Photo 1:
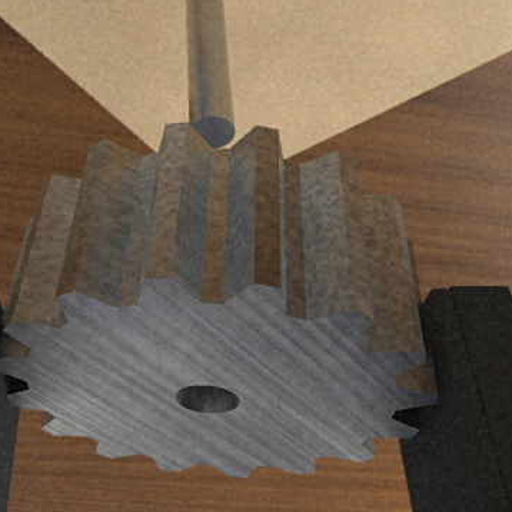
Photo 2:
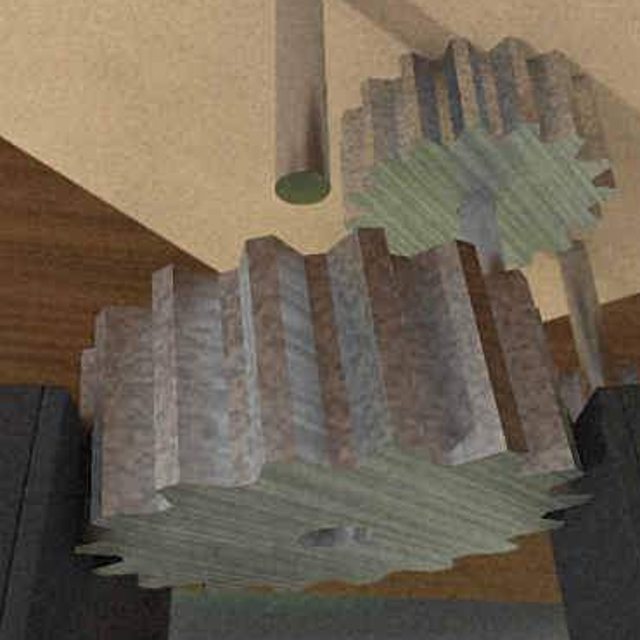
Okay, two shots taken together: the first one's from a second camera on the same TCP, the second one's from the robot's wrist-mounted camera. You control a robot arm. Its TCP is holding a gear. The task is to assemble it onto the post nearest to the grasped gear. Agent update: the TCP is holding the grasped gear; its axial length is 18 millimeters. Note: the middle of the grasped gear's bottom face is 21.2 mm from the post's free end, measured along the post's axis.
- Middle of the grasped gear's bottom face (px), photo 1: [215, 256]
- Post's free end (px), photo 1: [212, 132]
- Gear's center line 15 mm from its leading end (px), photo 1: [208, 370]
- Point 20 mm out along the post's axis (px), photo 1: [219, 247]
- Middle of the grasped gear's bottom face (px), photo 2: [311, 354]
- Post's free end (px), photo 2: [302, 188]
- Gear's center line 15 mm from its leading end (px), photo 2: [330, 500]
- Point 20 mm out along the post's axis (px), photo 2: [306, 344]
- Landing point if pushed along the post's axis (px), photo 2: [307, 188]
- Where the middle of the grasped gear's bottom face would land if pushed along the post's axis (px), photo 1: [208, 133]

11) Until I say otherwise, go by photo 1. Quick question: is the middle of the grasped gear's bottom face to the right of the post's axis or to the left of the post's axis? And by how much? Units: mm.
Left, 1 mm

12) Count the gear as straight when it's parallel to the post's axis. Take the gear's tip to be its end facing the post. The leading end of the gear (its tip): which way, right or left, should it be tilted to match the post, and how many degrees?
Left, 5°

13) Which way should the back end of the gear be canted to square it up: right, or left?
It should be canted right.
